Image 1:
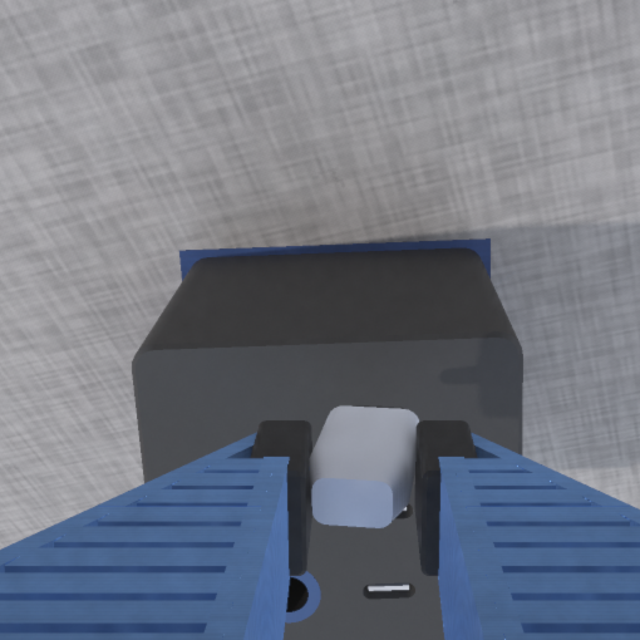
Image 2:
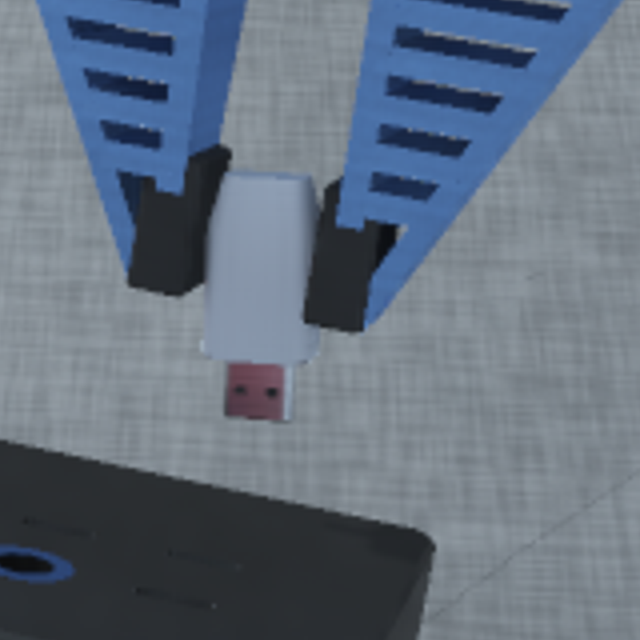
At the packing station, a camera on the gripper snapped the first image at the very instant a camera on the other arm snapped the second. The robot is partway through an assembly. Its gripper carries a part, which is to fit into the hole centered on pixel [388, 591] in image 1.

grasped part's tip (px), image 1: (379, 413)
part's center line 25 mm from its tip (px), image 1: (355, 493)
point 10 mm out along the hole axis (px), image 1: (390, 628)
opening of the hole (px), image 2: (175, 598)
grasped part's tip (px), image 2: (257, 418)
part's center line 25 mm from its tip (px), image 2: (267, 198)
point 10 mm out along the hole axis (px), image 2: (190, 506)
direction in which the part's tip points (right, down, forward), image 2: [-0.01, 0.97, 0.26]
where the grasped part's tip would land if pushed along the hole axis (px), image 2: (242, 509)
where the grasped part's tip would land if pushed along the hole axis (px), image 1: (378, 384)

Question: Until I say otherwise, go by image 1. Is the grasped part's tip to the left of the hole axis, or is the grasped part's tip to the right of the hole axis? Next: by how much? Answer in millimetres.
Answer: left, 0.2 mm

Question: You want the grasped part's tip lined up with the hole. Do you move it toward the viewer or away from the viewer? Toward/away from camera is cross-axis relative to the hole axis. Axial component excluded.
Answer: away

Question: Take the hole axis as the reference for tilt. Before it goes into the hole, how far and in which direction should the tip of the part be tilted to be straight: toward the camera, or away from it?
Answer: 2° toward the camera

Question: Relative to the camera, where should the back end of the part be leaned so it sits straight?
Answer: Away from the camera

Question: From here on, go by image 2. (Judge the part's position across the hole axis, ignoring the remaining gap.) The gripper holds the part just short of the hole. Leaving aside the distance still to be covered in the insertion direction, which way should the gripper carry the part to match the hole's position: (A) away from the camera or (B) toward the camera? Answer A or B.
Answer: B

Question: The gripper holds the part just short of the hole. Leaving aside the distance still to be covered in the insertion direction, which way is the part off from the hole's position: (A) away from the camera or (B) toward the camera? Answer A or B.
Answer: A
